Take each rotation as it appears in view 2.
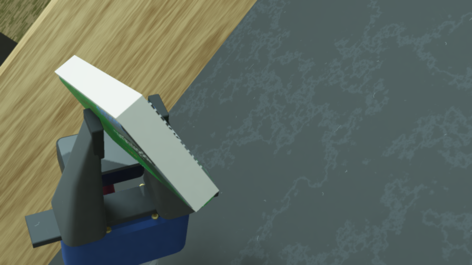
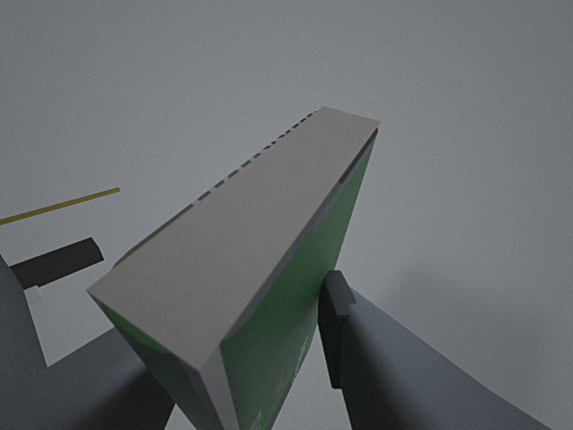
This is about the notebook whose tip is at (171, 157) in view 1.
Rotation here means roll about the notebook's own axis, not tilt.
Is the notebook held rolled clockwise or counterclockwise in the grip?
clockwise
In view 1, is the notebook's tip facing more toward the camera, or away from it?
toward
